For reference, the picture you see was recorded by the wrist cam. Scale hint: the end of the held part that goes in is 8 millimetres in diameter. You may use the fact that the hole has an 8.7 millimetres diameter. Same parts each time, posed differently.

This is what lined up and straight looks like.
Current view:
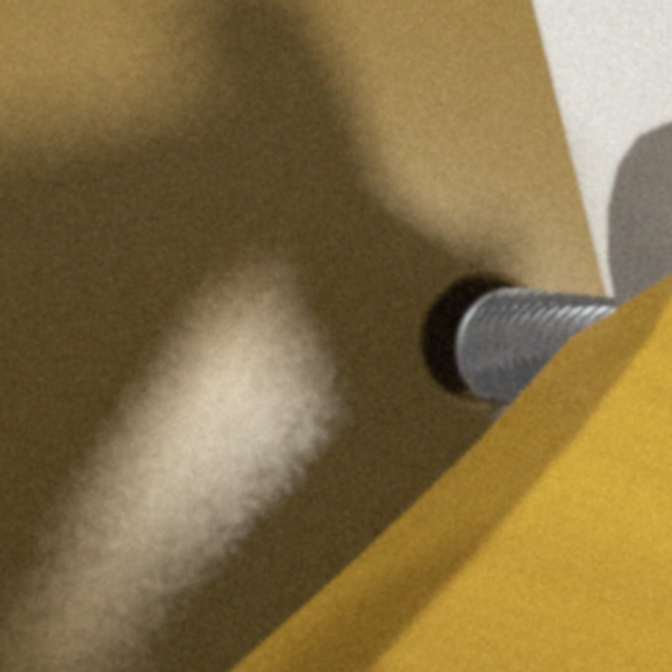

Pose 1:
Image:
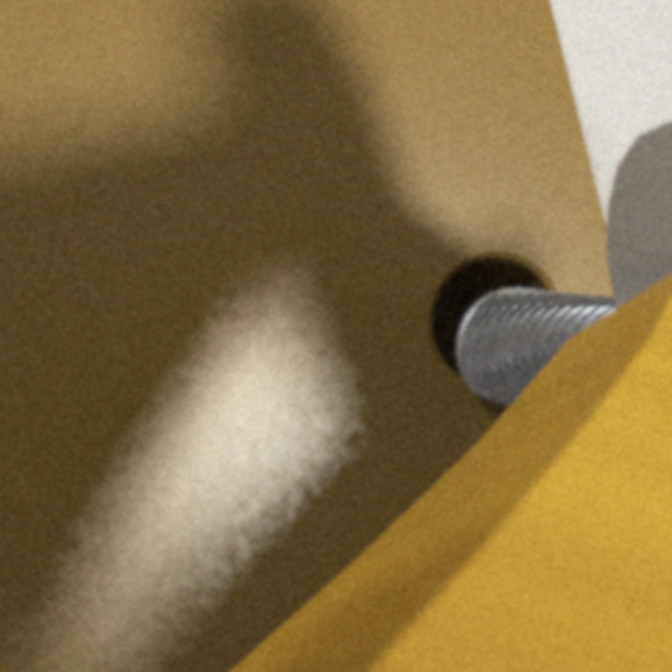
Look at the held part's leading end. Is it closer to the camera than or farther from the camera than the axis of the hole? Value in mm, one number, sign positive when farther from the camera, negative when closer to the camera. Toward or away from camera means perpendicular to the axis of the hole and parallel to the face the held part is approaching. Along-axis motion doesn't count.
0
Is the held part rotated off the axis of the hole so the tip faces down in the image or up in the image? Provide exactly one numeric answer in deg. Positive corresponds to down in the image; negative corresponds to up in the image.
0
